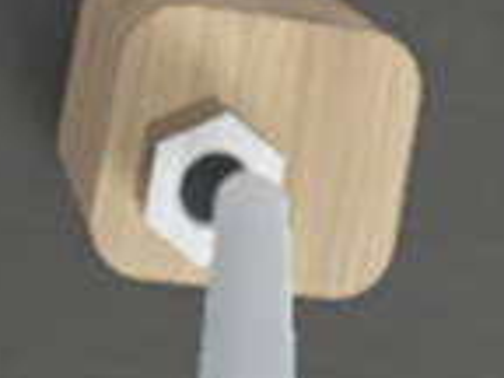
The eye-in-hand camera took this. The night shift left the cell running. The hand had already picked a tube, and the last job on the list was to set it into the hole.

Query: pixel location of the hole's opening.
(215, 190)
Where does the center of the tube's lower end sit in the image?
(251, 207)
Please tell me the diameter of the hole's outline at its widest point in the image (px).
74 px
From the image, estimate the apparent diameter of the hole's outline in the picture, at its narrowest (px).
66 px
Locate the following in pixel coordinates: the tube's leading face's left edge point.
(215, 205)
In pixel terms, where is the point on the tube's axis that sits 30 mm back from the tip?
(247, 325)
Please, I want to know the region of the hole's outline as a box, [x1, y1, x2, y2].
[180, 154, 249, 226]
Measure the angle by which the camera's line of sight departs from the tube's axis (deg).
24 degrees
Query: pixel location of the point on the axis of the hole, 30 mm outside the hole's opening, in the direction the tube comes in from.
(284, 292)
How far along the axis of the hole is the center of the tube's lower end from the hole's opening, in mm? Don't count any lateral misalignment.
9.5 mm
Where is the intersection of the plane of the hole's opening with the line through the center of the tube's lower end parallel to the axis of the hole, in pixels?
(231, 179)
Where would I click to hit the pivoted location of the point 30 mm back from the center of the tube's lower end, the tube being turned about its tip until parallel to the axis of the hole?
(331, 319)
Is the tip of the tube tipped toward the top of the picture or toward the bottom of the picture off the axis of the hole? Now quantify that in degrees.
Up, 1 degree
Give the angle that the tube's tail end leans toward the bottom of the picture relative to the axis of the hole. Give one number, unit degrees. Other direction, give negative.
1
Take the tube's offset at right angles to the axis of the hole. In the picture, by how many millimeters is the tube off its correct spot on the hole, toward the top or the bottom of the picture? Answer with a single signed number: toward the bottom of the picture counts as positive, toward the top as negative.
-1.3 mm
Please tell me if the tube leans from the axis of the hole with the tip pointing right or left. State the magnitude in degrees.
Right, 18 degrees
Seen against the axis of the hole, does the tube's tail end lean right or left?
Left
